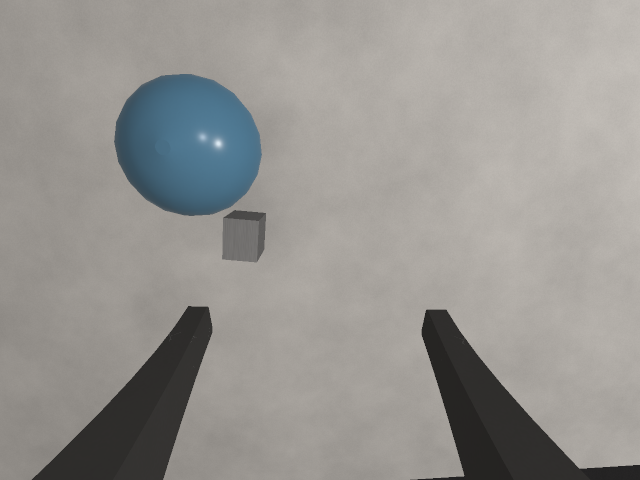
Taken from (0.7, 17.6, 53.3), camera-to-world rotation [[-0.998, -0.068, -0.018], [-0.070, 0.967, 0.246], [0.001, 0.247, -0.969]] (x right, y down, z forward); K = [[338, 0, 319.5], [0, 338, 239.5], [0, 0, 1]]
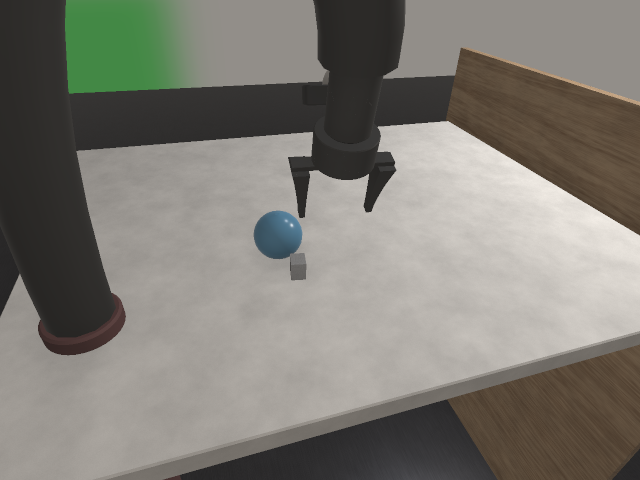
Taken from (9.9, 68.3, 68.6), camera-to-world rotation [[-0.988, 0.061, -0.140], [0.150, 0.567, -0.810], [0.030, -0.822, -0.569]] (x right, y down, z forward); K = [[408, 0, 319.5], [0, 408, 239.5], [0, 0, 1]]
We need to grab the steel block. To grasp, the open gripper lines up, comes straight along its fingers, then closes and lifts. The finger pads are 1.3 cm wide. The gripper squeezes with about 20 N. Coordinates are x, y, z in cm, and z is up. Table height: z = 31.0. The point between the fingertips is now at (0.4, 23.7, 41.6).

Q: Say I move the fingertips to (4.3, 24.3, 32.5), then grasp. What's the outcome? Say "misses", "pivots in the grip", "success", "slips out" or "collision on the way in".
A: success
